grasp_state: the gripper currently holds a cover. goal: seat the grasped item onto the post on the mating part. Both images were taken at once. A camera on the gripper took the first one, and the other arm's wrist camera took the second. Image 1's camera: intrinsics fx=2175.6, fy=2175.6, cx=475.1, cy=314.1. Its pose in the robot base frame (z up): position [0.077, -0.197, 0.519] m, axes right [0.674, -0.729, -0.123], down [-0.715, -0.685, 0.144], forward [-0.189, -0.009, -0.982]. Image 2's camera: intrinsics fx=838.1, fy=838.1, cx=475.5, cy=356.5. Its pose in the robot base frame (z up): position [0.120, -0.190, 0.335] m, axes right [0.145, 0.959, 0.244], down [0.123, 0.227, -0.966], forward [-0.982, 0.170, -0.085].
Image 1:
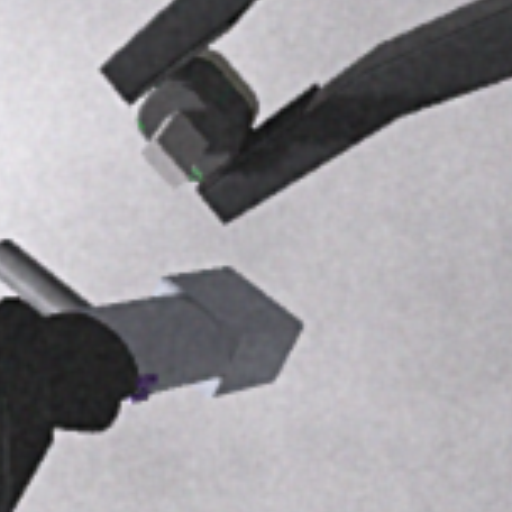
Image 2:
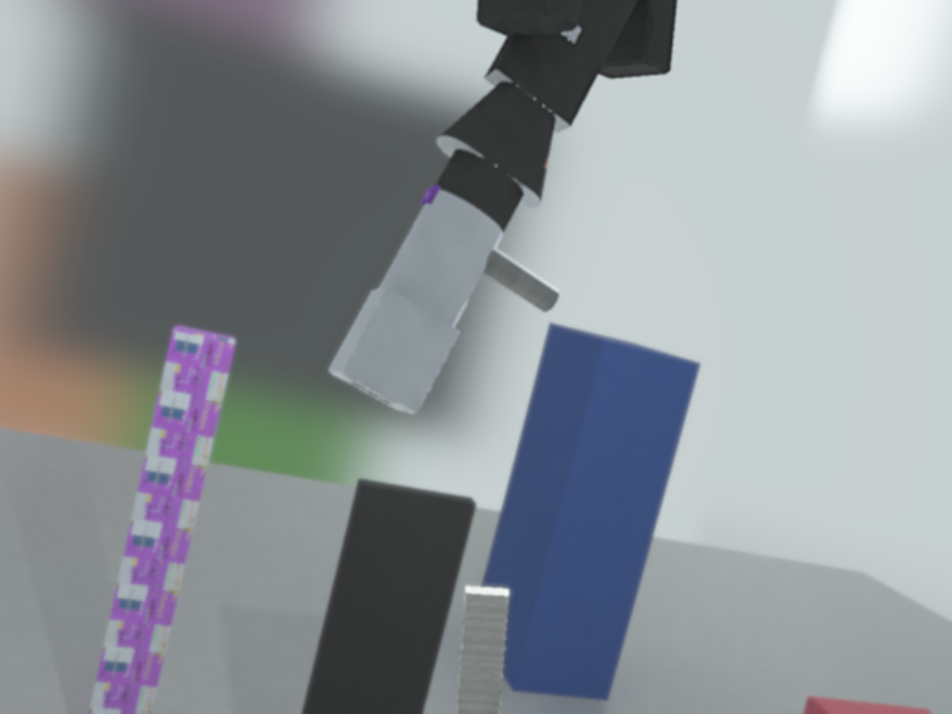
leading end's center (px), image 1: (251, 323)
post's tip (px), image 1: (164, 165)
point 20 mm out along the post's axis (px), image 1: (136, 206)
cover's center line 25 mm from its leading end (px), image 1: (90, 356)
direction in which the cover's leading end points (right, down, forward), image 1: [0.45, -0.11, 0.89]
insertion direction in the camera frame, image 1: [-0.01, -0.26, 0.97]
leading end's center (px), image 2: (371, 393)
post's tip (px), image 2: (487, 590)
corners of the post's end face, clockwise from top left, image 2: (465, 586), (508, 589), (509, 595), (465, 592)
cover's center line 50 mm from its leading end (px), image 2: (560, 41)
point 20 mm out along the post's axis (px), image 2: (499, 427)
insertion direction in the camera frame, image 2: [-0.07, 0.99, 0.11]
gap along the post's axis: 23.3 mm
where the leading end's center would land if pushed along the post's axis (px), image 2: (359, 587)
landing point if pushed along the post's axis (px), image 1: (272, 265)
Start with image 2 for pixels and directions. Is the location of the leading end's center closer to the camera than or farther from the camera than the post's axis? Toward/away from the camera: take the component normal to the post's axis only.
closer
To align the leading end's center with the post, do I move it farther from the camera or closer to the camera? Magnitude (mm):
farther, 1.2 mm
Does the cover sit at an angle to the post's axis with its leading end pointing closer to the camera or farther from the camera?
closer
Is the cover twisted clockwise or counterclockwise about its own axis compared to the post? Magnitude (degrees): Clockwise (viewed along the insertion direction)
counterclockwise, 21°
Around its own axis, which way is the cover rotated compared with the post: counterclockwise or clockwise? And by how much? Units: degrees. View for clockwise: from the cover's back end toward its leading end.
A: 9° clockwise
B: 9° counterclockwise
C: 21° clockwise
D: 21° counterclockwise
D
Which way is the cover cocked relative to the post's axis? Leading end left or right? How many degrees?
left, 23°
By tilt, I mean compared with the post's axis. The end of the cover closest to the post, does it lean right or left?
It leans left.
